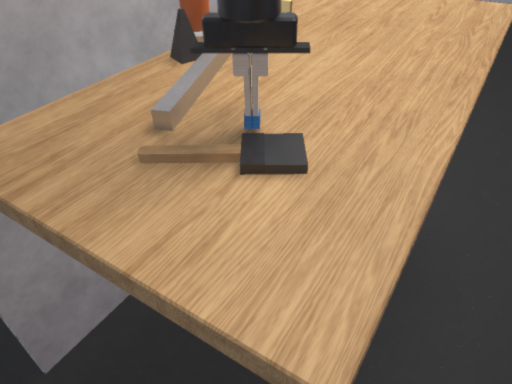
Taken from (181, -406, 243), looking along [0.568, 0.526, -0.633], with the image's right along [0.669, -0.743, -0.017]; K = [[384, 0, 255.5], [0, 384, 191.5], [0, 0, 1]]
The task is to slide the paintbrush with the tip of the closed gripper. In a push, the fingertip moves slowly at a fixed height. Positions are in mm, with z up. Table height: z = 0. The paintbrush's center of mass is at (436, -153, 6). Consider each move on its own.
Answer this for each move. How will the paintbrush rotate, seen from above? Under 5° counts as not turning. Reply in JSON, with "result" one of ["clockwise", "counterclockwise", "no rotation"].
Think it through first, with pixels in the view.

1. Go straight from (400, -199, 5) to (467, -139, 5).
Center of mass: (244, 153)
Path: (252, 185) to (253, 138)
Looking along the push, its line passes 10 mm right of the center of mass.
Pushing on the right turns it counterclockwise.
Answer: {"result": "counterclockwise"}

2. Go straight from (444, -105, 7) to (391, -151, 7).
Center of mass: (244, 153)
Path: (218, 135) to (213, 169)
Looking along the push, its line passes 31 mm right of the center of mass.
Pushing on the right turns it counterclockwise.
Answer: {"result": "counterclockwise"}
